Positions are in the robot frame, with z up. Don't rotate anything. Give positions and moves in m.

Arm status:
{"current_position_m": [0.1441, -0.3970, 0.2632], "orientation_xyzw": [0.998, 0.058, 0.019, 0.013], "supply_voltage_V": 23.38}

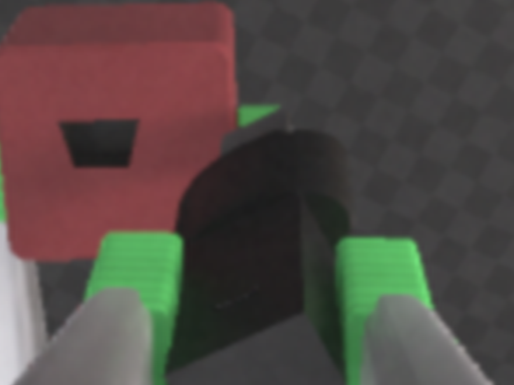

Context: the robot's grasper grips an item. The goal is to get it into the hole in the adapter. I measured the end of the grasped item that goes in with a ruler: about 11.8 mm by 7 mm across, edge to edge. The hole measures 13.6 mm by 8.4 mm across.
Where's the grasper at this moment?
[0.1441, -0.3970, 0.2632]

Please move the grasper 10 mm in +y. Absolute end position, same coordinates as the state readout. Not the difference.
[0.1441, -0.3870, 0.2632]
